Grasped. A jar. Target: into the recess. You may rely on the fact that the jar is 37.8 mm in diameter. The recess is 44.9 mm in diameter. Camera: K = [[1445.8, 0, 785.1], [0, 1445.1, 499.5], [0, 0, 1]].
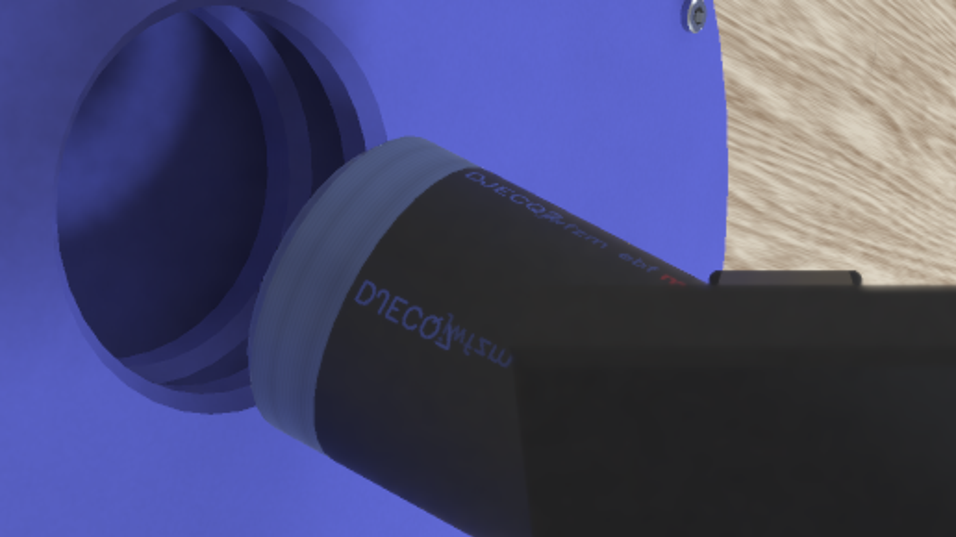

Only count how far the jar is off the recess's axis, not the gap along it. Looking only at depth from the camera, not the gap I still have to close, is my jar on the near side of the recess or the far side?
It's on the far side.
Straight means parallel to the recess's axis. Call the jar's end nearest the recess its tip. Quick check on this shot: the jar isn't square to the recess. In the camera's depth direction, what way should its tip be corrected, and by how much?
Away from the camera, 16.5°
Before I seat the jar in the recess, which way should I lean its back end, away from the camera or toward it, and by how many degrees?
Toward the camera, by 16.5 degrees.
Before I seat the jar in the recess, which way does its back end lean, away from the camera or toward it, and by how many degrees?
Away from the camera, by 16.5 degrees.
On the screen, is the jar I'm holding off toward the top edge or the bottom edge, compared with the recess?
bottom
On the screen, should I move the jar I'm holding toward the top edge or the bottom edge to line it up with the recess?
top
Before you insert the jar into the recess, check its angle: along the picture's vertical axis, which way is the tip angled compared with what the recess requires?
Up
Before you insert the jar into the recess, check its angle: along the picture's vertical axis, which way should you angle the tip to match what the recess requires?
Down
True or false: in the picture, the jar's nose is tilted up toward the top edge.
True
